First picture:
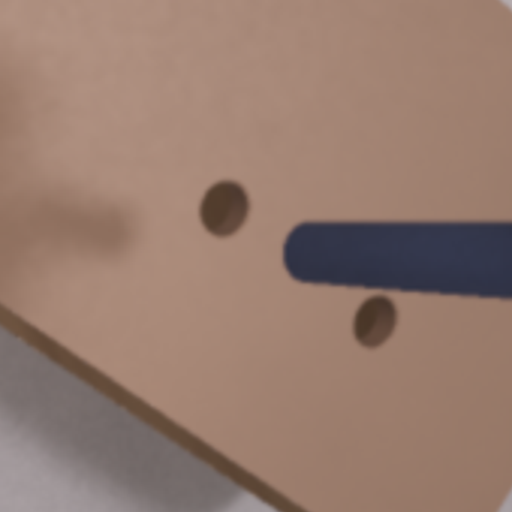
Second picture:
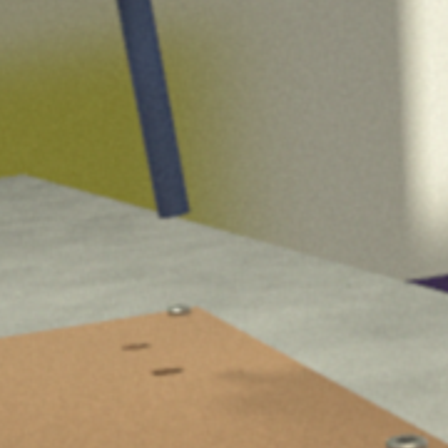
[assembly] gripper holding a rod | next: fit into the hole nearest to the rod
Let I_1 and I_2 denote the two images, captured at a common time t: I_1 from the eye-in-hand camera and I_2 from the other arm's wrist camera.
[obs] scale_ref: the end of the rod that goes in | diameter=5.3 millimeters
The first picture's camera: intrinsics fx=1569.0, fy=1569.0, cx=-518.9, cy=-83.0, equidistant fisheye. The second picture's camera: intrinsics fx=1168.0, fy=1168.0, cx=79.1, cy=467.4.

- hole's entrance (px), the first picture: [225, 209]
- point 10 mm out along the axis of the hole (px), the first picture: [271, 222]
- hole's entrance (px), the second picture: [167, 370]
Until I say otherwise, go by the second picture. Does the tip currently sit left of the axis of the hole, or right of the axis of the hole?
right
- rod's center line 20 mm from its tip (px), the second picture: [150, 87]
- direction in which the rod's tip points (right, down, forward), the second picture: [0.22, 0.90, 0.37]
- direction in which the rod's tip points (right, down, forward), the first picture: [0.00, 0.17, 0.99]
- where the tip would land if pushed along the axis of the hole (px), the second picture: [190, 372]
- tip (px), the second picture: [174, 214]
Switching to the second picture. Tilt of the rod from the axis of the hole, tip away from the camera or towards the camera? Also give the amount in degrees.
5° away
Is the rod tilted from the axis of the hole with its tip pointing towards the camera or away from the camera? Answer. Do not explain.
away
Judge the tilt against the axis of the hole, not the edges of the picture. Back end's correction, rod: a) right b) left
a
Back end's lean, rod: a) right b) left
b
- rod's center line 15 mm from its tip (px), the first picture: [403, 256]
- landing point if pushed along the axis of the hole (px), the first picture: [181, 212]
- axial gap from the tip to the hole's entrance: 26.3 mm
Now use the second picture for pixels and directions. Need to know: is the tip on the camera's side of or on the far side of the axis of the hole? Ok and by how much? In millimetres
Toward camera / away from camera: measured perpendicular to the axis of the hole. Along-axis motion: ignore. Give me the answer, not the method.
3.3 mm to the camera's side
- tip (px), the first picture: [308, 252]
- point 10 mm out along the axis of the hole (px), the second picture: [161, 313]
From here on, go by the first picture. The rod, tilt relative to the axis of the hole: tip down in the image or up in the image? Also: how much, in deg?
7° down
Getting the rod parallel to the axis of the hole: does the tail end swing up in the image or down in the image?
down
